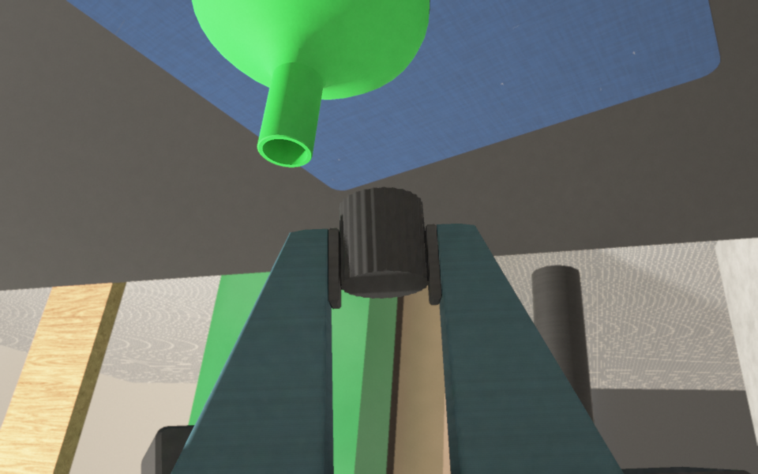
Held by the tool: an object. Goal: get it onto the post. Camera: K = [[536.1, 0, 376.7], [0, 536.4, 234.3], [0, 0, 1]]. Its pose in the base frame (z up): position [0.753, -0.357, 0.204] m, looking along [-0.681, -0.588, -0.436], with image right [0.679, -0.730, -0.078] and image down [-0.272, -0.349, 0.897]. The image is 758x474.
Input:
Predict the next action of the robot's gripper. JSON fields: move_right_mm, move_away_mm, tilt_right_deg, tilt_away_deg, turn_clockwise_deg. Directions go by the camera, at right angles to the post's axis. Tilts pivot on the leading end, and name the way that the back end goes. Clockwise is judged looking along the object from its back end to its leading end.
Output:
{"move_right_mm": -20.8, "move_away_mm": -3.2, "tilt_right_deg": -7, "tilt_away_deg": -2, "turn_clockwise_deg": 0}

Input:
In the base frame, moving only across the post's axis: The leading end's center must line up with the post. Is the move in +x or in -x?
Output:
-x

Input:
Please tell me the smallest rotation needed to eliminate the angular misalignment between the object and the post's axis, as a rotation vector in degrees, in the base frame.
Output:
[-7, -3, 0]

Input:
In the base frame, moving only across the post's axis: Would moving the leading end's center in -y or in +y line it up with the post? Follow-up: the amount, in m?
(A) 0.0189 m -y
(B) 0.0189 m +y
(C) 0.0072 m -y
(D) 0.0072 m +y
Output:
B

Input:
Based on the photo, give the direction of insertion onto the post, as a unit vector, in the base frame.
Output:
[0.00, 0.00, -1.00]

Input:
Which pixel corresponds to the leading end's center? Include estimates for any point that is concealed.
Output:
[381, 207]

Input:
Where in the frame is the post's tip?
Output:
[285, 152]

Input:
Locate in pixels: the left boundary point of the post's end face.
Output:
[257, 148]

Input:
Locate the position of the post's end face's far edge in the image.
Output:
[285, 167]

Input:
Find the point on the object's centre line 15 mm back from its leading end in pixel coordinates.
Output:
[384, 276]

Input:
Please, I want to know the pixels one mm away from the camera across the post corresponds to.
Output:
2.8

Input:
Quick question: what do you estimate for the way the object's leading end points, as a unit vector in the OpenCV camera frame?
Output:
[-0.04, -0.92, 0.40]

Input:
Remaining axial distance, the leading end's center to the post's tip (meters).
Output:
0.0076 m

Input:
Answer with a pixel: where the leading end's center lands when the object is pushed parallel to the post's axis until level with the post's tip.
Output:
[383, 175]
